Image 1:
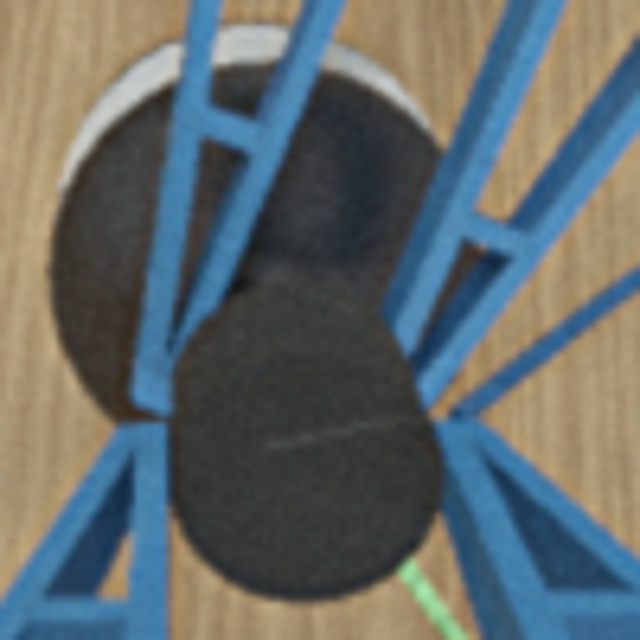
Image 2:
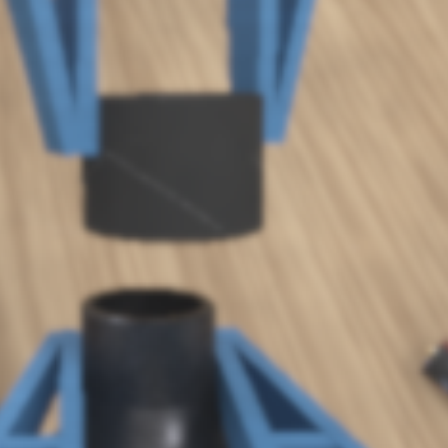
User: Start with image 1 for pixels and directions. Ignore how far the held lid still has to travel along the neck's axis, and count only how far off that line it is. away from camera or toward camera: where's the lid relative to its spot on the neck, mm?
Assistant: toward camera, 5.8 mm

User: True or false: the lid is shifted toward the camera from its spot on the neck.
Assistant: True

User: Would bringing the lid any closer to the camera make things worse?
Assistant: Yes
